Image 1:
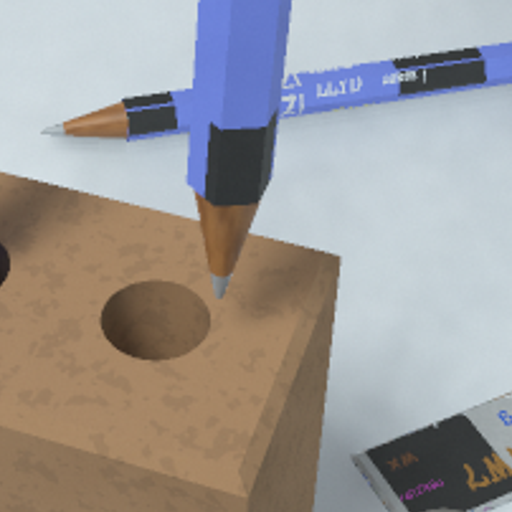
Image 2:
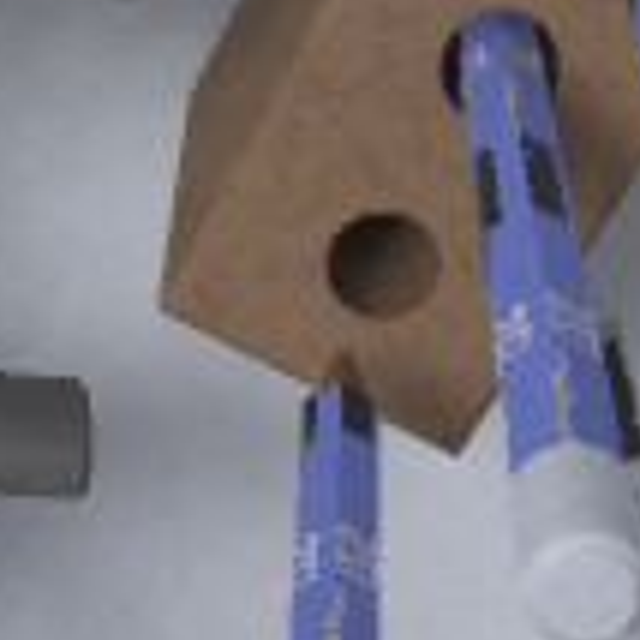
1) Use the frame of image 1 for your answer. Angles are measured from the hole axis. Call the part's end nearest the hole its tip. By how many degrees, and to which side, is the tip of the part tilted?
2° to the left
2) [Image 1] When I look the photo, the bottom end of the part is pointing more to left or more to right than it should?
left
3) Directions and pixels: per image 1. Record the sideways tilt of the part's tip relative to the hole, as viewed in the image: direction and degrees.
Left, 2°
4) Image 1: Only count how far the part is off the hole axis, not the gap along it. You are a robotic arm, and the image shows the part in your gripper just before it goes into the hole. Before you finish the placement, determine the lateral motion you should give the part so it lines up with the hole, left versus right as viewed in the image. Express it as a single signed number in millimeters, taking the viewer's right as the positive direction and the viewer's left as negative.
-6.3 mm
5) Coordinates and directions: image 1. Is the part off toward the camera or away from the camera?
toward the camera
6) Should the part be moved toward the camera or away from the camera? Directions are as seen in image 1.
away from the camera
